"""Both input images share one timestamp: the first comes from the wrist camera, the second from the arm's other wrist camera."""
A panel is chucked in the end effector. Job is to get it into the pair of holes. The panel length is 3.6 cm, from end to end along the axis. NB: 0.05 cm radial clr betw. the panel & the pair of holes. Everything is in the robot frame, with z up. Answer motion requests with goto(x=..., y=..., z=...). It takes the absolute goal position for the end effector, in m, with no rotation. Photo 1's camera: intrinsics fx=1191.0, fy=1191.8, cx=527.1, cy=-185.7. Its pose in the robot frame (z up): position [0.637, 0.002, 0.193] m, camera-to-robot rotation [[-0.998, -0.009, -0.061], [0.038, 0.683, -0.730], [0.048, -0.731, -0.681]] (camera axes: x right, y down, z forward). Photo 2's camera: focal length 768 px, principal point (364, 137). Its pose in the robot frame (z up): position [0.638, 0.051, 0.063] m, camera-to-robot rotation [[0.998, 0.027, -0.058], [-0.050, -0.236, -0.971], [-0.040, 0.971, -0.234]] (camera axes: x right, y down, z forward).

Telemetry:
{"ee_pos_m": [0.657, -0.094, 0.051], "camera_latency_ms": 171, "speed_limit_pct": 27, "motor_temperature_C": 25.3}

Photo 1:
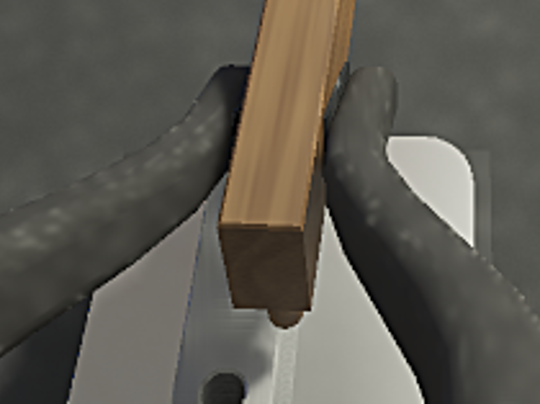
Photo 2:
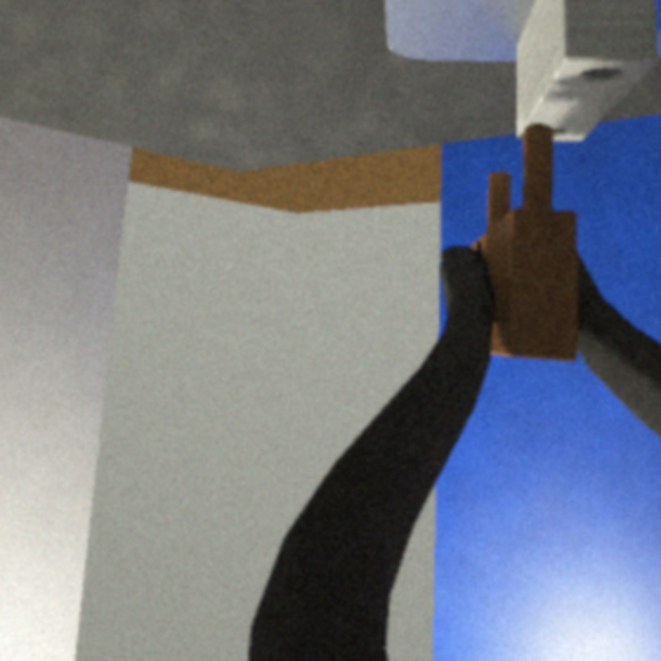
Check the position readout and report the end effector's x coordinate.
0.657
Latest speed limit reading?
27%
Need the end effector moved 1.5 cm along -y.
goto(x=0.657, y=-0.109, z=0.051)
